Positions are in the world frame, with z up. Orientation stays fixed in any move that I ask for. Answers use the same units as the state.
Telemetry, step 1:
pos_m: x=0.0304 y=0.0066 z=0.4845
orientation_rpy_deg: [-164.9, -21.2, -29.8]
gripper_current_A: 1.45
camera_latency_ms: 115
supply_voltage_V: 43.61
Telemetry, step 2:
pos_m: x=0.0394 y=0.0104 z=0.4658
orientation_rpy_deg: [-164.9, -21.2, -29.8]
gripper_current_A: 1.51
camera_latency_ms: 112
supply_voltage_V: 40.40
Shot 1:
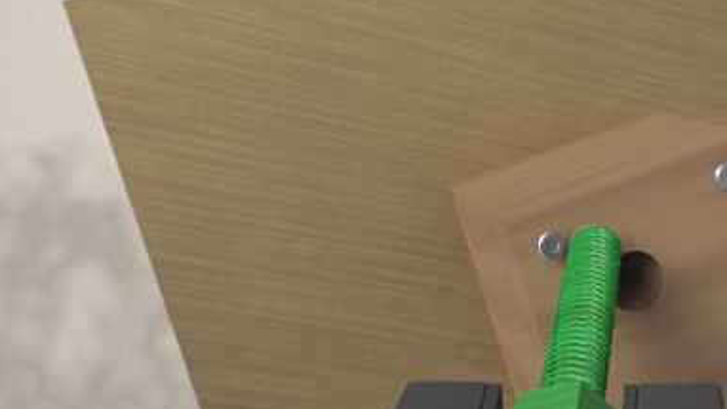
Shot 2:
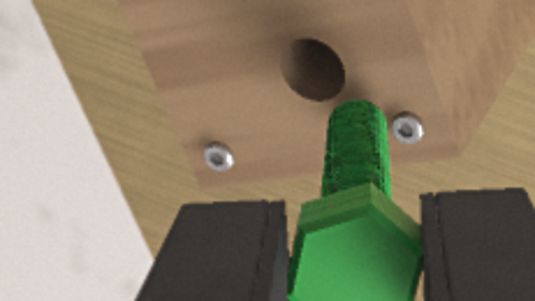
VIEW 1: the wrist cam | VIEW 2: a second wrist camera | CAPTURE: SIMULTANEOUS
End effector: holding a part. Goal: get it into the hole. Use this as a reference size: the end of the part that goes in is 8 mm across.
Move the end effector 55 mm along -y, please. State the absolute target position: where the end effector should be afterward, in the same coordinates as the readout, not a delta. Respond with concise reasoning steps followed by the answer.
Now at x=0.0394 y=0.0104 z=0.4658
Move by x=0.0000 y=-0.0550 z=0.0000
x: 0.0394 + 0.0000 = 0.0394
y: 0.0104 - 0.0550 = -0.0446
z: 0.4658 + 0.0000 = 0.4658
=> x=0.0394 y=-0.0446 z=0.4658
